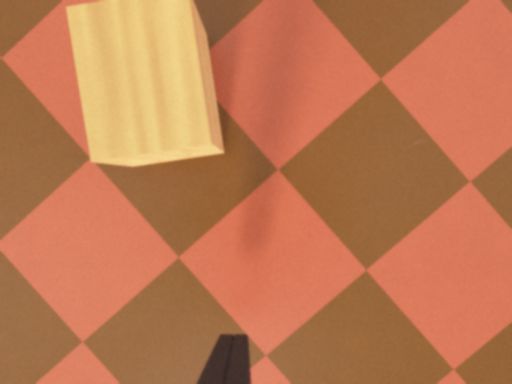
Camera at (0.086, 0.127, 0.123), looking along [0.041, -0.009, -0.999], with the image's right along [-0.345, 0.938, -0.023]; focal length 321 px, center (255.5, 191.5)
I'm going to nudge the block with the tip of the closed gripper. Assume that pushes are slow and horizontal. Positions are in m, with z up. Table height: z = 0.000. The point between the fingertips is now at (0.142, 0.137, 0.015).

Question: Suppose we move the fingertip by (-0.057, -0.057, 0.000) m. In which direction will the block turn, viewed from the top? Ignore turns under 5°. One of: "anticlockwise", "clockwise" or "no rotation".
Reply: clockwise
